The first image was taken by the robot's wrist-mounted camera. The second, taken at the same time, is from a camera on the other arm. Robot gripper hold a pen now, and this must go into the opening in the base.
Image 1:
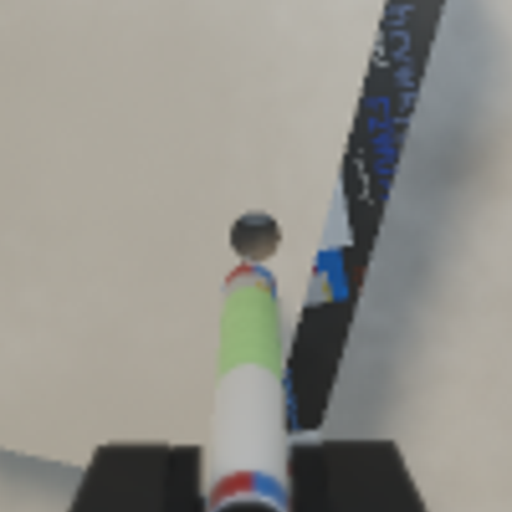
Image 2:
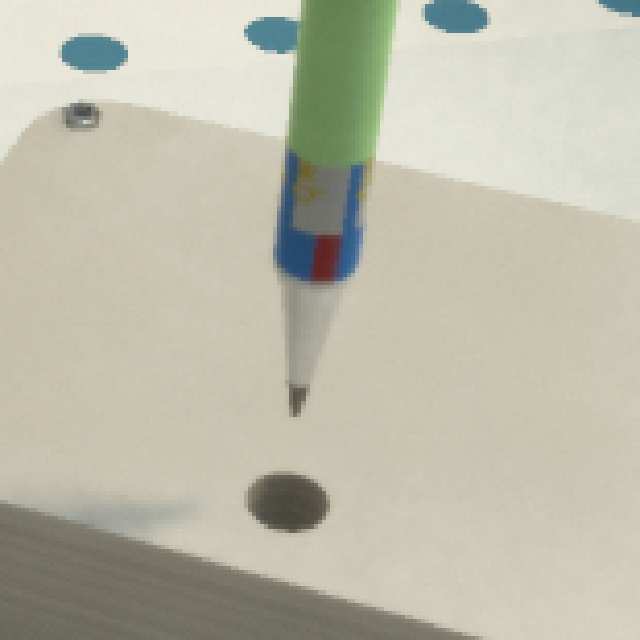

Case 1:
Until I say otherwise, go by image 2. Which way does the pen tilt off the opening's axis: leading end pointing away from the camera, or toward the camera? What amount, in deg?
away, 0.2 degrees
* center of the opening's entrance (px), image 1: (255, 236)
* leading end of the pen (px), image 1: (250, 255)
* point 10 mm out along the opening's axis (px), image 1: (255, 252)
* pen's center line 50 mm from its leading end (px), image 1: (249, 366)
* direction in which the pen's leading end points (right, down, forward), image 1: [0.00, -0.43, 0.90]
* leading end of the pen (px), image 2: (294, 415)
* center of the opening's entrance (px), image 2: (287, 501)
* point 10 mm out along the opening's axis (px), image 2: (298, 422)
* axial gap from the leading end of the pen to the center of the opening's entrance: 10.3 mm
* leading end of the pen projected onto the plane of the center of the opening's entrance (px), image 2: (283, 496)
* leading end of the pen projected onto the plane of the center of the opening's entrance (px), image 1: (251, 239)
